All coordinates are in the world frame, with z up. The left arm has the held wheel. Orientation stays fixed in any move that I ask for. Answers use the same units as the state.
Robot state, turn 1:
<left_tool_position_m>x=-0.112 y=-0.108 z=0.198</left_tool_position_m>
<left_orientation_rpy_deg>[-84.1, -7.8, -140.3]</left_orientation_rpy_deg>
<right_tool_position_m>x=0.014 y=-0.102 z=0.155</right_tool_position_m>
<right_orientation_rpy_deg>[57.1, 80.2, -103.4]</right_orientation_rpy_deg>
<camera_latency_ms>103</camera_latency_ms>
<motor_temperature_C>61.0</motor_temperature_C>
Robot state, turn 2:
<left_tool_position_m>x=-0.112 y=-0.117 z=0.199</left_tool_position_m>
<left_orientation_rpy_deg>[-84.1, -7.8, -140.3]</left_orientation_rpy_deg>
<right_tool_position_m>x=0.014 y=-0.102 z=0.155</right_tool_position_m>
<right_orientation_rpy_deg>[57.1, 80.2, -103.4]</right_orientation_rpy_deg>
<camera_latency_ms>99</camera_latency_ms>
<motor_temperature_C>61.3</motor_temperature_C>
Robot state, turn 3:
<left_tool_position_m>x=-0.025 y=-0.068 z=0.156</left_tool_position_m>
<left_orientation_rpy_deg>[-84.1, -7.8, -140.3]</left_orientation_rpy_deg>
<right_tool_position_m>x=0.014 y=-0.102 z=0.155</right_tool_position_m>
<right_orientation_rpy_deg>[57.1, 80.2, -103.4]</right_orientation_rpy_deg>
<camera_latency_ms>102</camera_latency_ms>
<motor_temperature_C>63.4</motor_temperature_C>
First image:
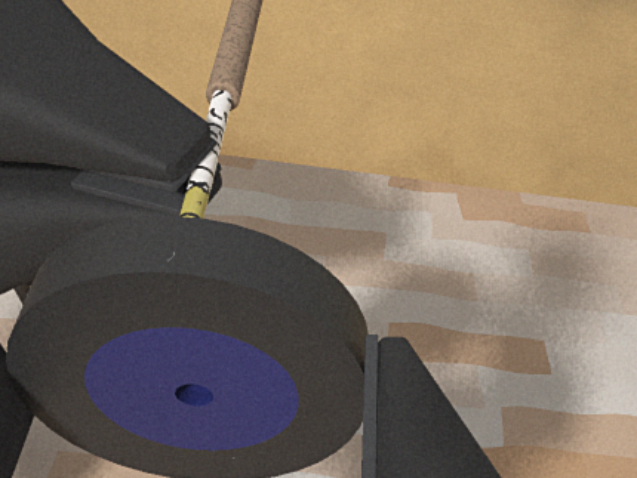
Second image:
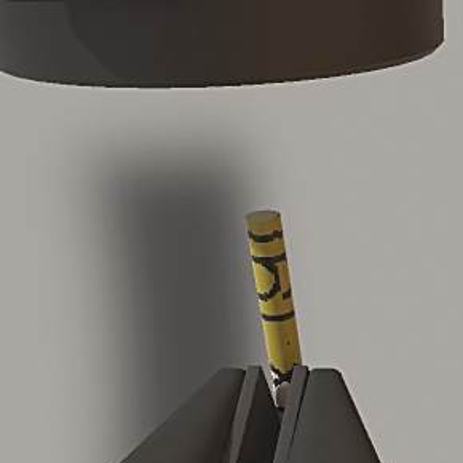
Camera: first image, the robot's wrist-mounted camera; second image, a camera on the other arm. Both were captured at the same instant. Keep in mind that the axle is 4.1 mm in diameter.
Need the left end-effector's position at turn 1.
x=-0.112 y=-0.108 z=0.198
